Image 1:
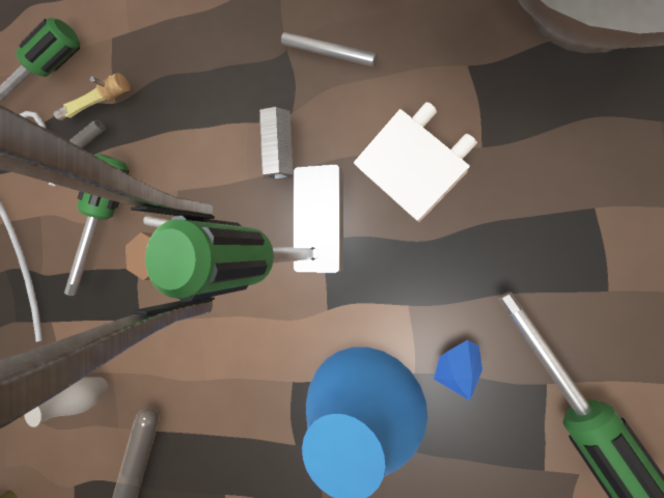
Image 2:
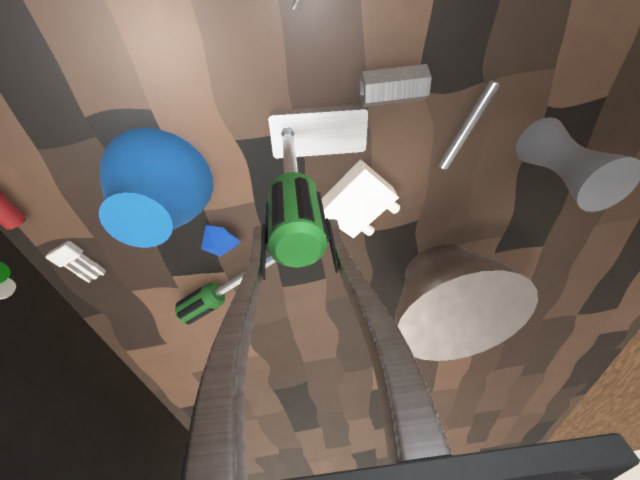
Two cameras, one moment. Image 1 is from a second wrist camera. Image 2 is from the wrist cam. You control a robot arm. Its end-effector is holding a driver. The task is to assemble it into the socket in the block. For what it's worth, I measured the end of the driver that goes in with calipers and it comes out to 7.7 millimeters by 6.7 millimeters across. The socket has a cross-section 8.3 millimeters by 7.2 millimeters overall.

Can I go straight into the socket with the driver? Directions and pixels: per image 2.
Yes. It's lined up and straight, so push it straight in.
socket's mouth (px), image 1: (312, 253)
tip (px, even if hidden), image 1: (308, 253)
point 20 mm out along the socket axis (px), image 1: (300, 254)
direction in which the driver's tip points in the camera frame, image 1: [0.29, 0.00, 0.96]
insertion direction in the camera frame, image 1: [0.29, 0.00, 0.96]
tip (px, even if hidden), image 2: (287, 138)
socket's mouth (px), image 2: (287, 133)
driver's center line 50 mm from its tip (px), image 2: (291, 174)
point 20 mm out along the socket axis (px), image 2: (288, 145)
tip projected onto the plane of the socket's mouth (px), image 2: (287, 133)
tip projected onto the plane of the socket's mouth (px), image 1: (312, 253)
